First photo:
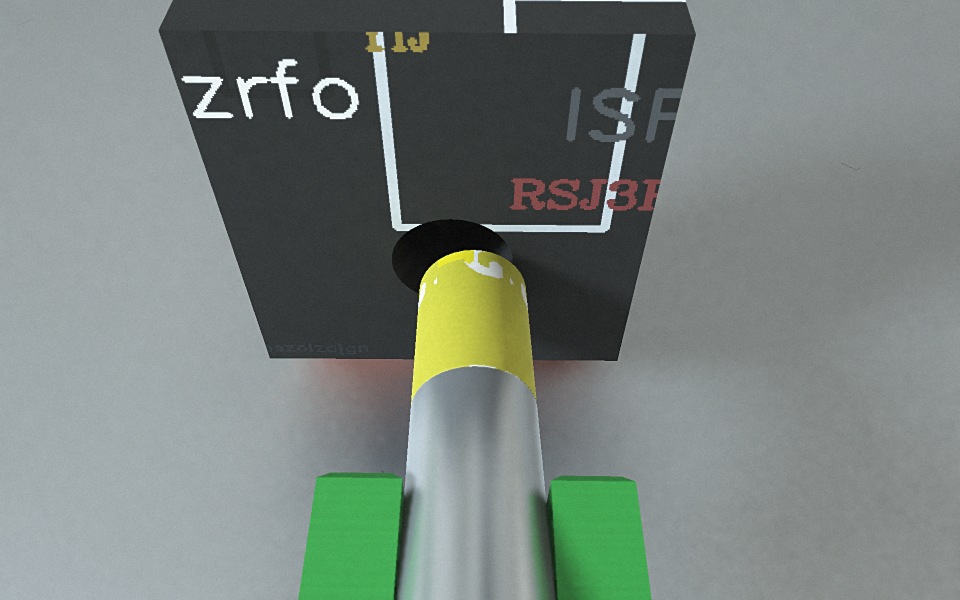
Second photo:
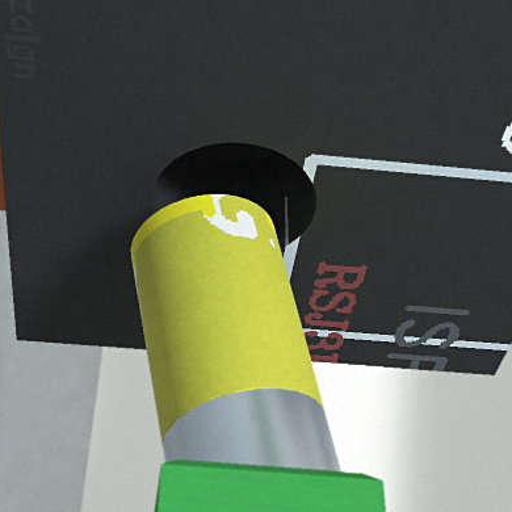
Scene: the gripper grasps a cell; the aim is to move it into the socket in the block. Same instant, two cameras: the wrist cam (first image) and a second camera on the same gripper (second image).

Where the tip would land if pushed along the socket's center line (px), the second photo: x=203, y=221
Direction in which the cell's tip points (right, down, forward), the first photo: [-0.01, -0.63, 0.78]
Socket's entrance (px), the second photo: x=234, y=204
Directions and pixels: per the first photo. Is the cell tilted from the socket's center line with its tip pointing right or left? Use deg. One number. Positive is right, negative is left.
-1
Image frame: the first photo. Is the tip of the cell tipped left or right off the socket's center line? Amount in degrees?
Left, 1°
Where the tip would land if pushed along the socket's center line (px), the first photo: x=473, y=276
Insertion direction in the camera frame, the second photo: [0.00, -0.77, 0.64]
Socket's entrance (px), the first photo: x=452, y=262
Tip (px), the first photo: x=472, y=292
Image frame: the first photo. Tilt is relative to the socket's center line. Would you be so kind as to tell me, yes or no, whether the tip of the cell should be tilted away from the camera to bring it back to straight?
No
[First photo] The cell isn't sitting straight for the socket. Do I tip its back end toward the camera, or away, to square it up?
Away
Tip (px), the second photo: x=202, y=242
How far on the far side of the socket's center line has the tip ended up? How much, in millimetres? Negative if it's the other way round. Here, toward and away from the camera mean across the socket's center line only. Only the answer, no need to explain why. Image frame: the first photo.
+3.4
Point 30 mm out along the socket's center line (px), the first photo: x=446, y=412
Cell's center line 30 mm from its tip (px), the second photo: x=248, y=450
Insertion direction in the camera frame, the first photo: [0.00, -0.77, 0.64]
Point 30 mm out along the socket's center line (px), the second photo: x=230, y=404
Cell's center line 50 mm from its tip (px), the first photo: x=475, y=544
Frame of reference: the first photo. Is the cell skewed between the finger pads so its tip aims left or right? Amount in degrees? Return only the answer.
Left, 1°
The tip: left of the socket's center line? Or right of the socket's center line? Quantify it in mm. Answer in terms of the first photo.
Right, 3.6 mm
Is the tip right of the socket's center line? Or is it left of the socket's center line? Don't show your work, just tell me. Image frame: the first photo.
Right
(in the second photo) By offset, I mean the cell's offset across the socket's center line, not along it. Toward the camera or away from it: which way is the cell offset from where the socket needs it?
Away
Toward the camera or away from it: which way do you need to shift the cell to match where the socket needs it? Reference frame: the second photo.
Toward
